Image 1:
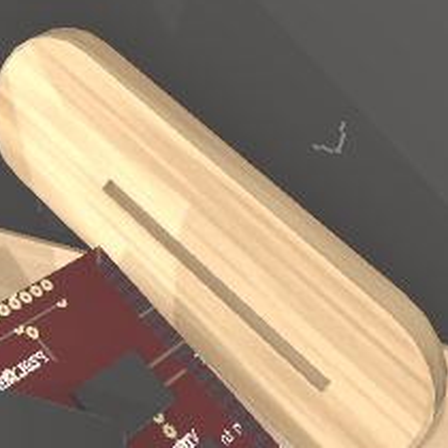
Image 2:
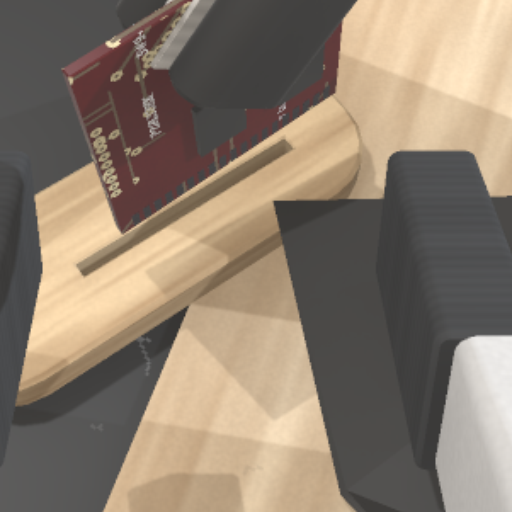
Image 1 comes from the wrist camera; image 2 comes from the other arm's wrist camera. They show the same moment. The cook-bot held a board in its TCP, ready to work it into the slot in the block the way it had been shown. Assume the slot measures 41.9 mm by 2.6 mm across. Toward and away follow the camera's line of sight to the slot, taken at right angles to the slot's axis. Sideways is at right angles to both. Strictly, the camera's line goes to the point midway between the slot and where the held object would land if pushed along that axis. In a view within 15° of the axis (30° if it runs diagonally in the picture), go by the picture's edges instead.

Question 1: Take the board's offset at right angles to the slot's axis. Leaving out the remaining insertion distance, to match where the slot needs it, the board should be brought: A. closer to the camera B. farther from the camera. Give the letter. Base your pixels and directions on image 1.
A
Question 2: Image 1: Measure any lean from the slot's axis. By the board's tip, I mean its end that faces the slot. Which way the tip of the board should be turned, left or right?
It should be turned to the left.
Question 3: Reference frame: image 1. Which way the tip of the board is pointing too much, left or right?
It points too much to the right.
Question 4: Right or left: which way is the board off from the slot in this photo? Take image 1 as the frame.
It's off to the right.
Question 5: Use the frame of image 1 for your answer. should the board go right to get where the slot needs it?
no
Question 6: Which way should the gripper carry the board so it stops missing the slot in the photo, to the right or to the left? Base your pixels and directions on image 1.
It should carry it to the left.
